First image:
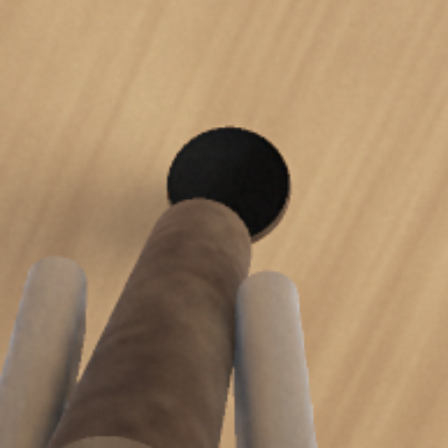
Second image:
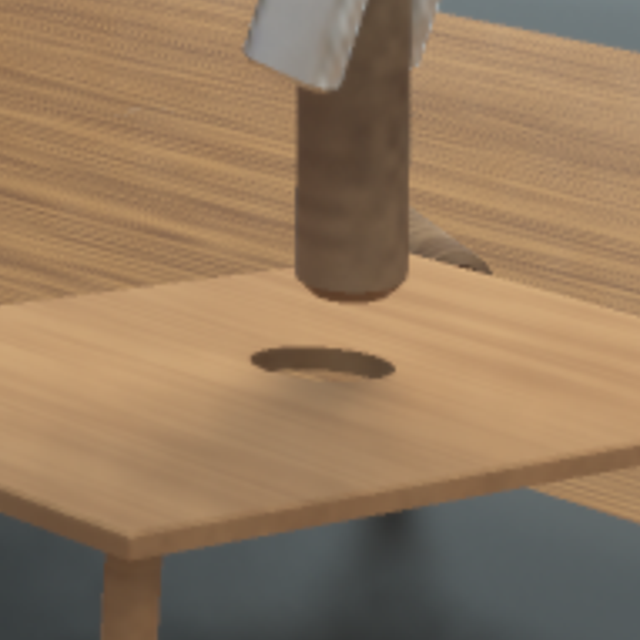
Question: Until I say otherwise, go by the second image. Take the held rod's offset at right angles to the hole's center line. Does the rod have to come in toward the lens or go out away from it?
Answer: out
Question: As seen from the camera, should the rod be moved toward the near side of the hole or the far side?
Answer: far
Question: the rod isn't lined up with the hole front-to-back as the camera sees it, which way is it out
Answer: forward, toward the camera
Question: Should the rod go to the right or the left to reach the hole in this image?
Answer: The left
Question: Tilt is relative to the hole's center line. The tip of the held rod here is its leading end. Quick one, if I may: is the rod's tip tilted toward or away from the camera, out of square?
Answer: Away
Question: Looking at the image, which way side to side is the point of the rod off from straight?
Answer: Right
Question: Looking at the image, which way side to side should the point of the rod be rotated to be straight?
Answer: Left
